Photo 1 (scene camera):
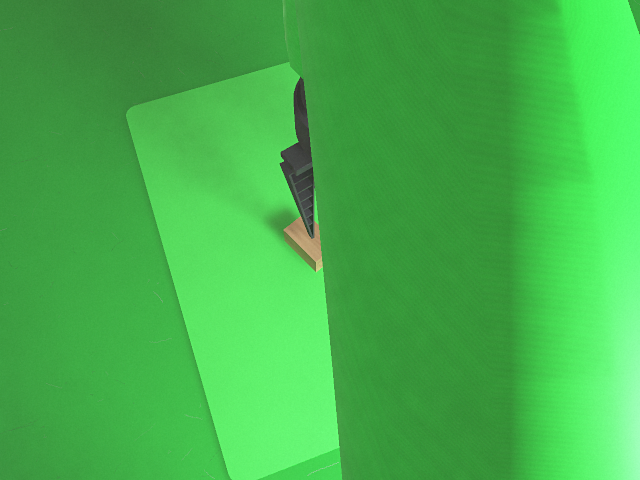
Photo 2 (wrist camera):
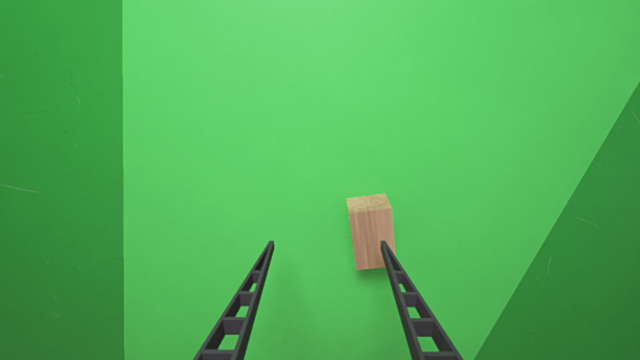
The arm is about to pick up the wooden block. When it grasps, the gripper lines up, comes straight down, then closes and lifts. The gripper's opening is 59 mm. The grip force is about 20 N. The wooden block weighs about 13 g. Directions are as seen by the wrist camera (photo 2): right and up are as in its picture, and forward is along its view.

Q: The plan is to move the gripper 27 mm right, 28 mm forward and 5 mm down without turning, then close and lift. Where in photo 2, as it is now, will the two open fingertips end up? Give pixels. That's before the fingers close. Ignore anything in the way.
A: [321, 242] and [412, 242]

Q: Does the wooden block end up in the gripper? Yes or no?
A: Yes

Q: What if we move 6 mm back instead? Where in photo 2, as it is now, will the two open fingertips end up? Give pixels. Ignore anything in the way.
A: [272, 246] and [382, 246]

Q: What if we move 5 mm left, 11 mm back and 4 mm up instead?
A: [261, 240] and [375, 240]

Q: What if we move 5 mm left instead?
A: [265, 244] and [371, 244]

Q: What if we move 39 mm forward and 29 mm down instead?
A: [283, 273] and [368, 273]
